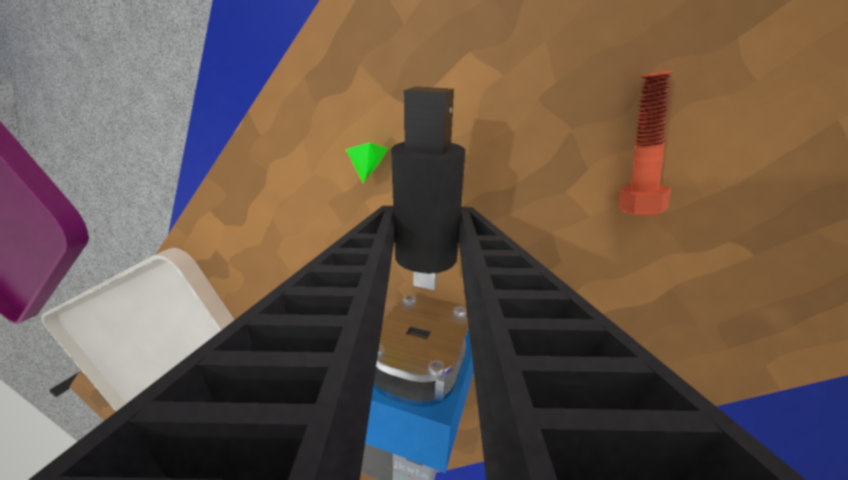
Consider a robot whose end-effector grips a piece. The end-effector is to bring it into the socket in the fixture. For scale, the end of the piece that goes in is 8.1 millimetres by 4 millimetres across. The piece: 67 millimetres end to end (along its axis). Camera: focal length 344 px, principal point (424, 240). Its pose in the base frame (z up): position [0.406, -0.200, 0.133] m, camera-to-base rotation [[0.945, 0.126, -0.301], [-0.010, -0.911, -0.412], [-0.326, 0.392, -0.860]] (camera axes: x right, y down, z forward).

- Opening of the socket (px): (418, 332)
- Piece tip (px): (425, 284)
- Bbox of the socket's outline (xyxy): [405, 326, 431, 339]
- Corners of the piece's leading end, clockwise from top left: (417, 279), (436, 283), (433, 290), (414, 285)
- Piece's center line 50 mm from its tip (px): (428, 151)
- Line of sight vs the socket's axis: 50°
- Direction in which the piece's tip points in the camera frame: [-0.01, 0.86, 0.51]
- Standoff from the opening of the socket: 24.3 mm
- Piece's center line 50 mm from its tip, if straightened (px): (431, 148)
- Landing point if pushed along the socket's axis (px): (423, 335)
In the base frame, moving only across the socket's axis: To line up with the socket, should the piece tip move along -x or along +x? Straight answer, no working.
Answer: -x
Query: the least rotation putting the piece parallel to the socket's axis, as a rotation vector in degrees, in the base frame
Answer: [-5, 0, 1]
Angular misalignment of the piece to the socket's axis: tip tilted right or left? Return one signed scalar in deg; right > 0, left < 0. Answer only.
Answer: 1
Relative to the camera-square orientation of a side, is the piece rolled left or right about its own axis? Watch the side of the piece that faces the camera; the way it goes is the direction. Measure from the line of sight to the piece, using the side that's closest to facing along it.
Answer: Left
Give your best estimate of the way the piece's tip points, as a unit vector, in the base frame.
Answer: [-0.06, -0.99, -0.09]
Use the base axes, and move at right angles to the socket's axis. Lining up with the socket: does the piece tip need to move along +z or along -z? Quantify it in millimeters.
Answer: -z, 1.1 mm
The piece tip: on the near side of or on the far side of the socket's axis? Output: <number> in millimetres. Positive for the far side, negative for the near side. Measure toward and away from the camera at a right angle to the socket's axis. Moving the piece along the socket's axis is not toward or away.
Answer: -1.8
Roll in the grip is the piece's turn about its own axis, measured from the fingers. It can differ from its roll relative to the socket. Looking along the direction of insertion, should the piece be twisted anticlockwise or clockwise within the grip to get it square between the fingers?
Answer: anticlockwise
